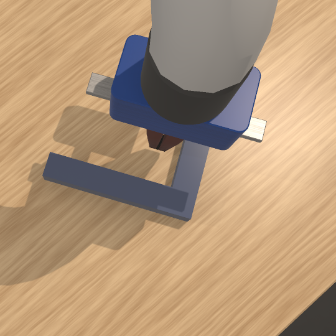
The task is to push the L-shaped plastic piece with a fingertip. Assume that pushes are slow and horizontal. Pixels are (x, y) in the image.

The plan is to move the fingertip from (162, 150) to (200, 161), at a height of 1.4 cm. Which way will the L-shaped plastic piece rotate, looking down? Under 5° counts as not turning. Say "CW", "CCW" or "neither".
CW
